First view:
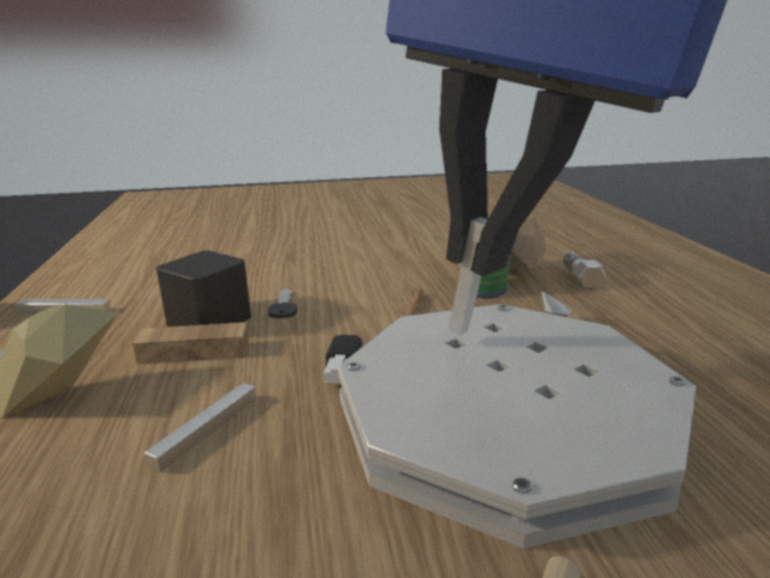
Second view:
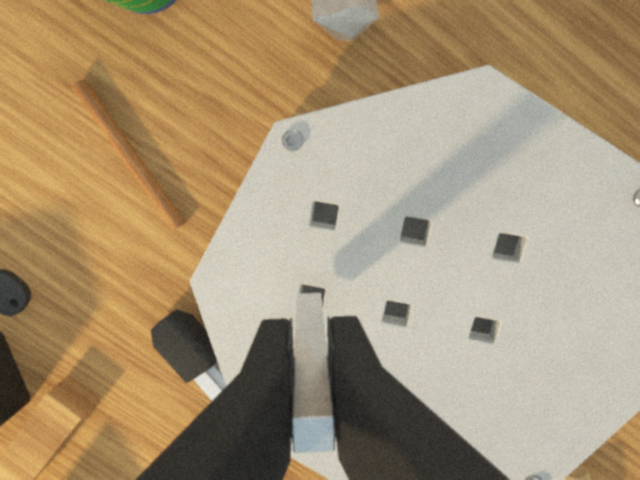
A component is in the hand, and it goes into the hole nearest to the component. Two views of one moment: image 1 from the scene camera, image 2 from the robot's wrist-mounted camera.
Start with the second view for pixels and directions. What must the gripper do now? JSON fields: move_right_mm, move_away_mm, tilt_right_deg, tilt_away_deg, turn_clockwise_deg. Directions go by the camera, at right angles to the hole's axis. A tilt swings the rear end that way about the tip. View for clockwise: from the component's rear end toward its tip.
{"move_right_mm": 0.1, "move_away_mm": 1.0, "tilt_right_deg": -8, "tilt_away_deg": 5, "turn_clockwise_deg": 10}
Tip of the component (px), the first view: (458,330)
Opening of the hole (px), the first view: (456,343)
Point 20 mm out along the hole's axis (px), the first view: (457,308)
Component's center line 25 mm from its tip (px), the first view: (467,288)
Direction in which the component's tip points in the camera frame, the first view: [-0.13, 0.88, 0.46]
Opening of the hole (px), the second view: (311,297)
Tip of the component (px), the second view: (309,304)
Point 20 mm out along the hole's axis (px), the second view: (302,326)
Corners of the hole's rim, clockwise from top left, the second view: (301,284), (325,288), (322,311), (297,306)
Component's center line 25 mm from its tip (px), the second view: (310,341)
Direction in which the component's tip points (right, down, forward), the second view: [-0.04, -0.25, 0.97]
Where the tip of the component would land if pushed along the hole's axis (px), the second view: (312,295)
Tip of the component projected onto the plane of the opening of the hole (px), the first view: (457,342)
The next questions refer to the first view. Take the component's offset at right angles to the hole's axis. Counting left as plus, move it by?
1 mm
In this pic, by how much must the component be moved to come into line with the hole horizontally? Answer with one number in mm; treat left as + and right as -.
+1 mm
